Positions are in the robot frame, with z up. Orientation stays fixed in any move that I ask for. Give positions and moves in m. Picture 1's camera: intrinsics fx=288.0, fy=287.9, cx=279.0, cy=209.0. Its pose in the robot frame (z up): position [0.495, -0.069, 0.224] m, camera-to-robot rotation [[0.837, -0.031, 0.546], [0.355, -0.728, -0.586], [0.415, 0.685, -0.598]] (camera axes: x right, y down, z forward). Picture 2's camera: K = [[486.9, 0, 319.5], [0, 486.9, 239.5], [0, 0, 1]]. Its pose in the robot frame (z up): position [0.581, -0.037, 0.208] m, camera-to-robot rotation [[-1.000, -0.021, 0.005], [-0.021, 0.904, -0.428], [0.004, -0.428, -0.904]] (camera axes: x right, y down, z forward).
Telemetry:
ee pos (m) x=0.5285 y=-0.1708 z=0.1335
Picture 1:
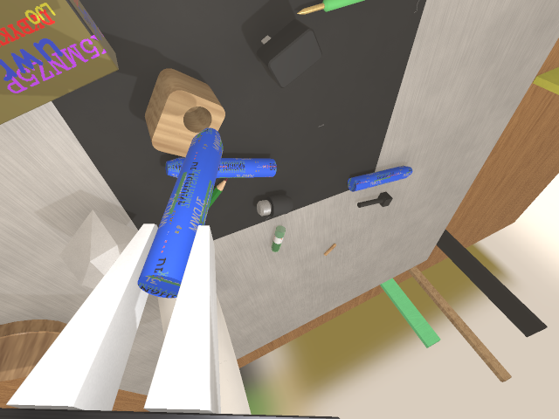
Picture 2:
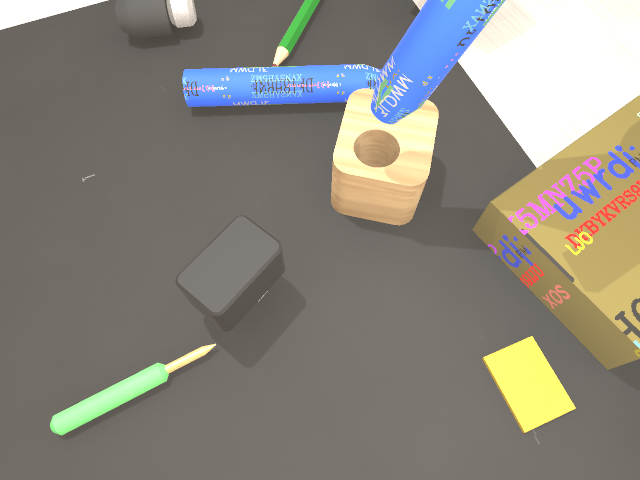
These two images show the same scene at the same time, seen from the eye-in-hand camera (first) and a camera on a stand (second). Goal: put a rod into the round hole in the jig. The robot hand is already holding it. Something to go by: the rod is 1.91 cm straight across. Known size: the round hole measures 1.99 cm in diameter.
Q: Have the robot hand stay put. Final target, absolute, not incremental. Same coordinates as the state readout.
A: x=0.5285 y=-0.1708 z=0.1335
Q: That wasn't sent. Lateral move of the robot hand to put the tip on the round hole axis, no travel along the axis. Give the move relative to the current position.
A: x=-0.0005 y=-0.0045 z=0.0000
